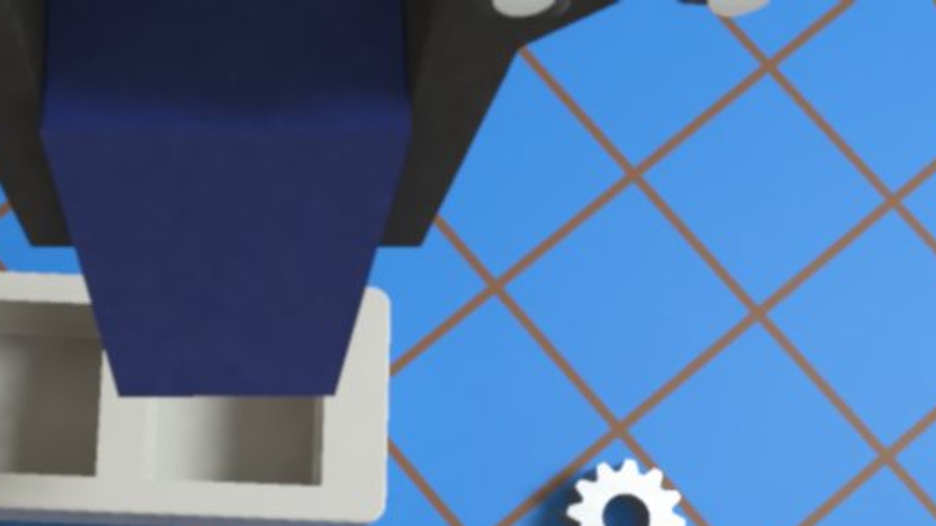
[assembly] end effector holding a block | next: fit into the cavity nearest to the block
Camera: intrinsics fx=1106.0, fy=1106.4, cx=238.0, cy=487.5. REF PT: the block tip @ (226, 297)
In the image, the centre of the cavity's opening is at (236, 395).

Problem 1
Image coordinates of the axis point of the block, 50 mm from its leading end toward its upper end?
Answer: (225, 99)
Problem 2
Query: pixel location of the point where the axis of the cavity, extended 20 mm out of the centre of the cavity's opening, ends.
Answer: (236, 371)
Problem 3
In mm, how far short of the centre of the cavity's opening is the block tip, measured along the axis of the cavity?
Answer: Hard to tell from nearly end-on: roughly 38 to 61 mm. A look from the side would help.
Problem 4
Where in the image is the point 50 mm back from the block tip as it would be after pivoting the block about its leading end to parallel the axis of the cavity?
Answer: (225, 153)
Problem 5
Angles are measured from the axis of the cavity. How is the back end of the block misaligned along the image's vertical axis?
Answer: Tilted up
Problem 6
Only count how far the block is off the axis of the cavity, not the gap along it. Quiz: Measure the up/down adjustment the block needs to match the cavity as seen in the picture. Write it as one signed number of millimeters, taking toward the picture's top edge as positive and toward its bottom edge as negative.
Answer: -3.3 mm
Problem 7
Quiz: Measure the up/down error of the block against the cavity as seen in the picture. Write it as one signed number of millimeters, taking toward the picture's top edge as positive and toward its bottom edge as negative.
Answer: +3.3 mm
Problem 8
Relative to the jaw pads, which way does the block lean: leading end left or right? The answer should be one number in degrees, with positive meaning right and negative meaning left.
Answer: 0
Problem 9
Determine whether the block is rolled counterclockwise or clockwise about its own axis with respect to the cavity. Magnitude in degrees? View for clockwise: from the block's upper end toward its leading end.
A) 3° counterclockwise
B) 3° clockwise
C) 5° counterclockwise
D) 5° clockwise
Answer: A
